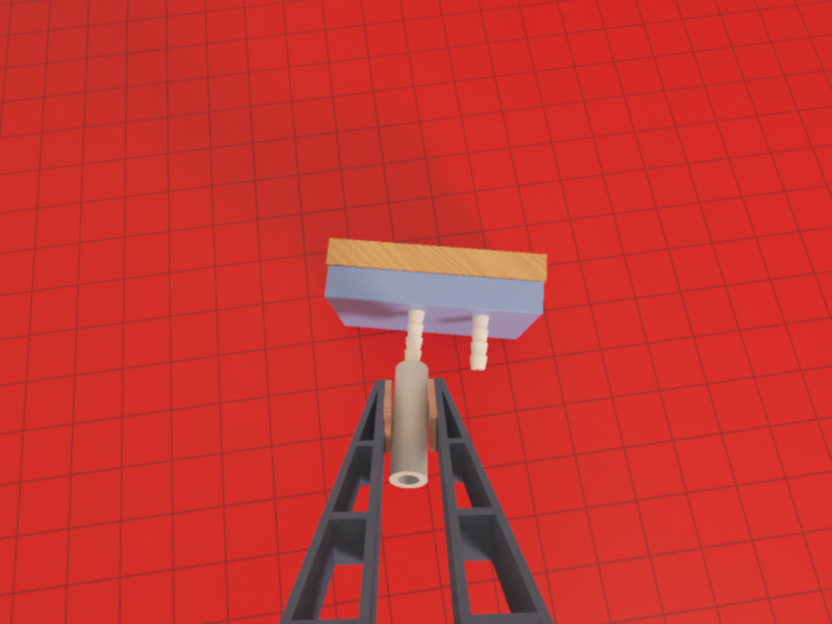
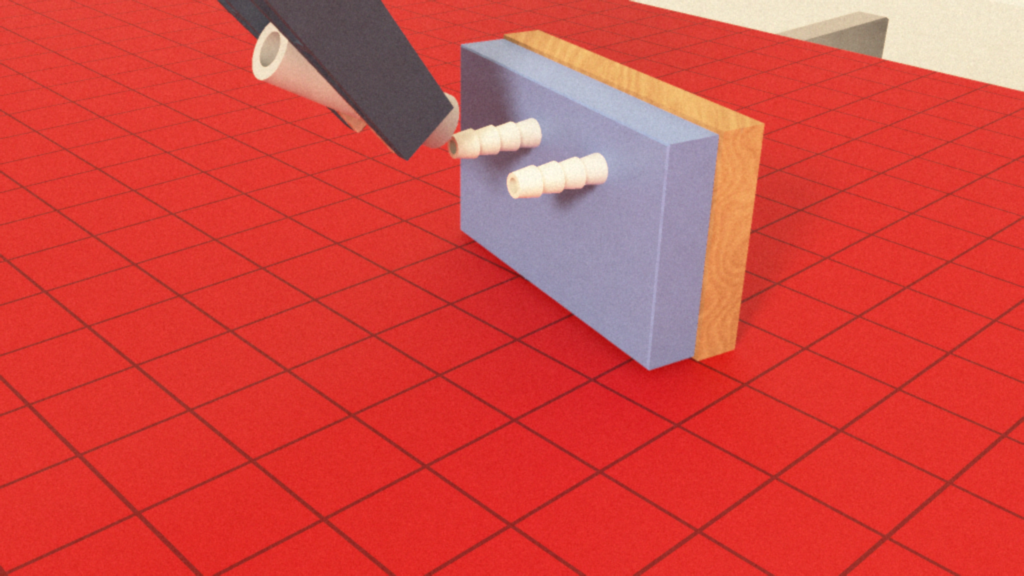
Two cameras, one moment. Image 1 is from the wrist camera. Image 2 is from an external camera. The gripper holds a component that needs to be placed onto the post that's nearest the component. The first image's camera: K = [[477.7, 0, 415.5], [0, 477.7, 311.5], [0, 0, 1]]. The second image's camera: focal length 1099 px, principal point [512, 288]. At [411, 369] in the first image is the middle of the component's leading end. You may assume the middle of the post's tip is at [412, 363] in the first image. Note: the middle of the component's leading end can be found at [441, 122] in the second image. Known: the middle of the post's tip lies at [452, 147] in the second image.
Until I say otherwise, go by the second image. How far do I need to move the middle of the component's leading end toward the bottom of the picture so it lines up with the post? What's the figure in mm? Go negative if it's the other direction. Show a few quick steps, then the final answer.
Leading end at [441, 122], post at [452, 147]
Gap along the axis ≈ 2.6 mm
Pushed straight on, it lands at [453, 120]
Its miss has a component of 26.4 px toward the top of the picture
Scale that way ≈ 5.28 px/mm
Offset = 26.4 / 5.28 = 5.0 mm
Final answer: 5.0
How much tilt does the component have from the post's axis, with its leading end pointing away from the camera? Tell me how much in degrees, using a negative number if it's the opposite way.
15
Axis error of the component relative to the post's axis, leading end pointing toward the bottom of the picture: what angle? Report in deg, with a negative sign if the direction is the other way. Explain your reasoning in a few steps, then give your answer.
Leading end at [441, 122]
30 mm back along its center line: [309, 66]
If it were straight, that would be at [290, 146]
The difference has a component of 75.4 px toward the top of the picture
At about 5.87 px/mm, that's 75.4 / 5.87 = 12.8 mm
Its tail end leans asin(12.8 / 30) = 25° that way, so its leading end points toward the bottom of the picture
Final answer: 25
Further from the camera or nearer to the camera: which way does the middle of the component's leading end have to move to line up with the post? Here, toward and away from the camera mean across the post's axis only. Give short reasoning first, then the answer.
The second image: leading end at [441, 122], post at [452, 147]
The first image: leading end at [411, 369], post at [412, 363]
Let g be the gap along the axis, d the offset away from the second image's camera, and s the offset downward in the second image
s ≈ -5.0 mm
In the second image it looks 1.3 mm out along the axis: 0.89 g + 0.45 d + 0.01 s = 1.3
In the first image it looks 0.1 mm across the axis (right is positive): -0.92 d + 0.39 s = 0.1
Solving: g = 2.6 mm, d = -2.2 mm
Final answer: further
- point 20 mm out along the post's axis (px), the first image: [406, 423]
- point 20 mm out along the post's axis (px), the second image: [357, 164]
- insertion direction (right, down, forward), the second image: [0.86, -0.22, 0.47]
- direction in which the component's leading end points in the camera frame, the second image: [0.71, 0.22, 0.67]
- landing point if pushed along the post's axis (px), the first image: [412, 361]
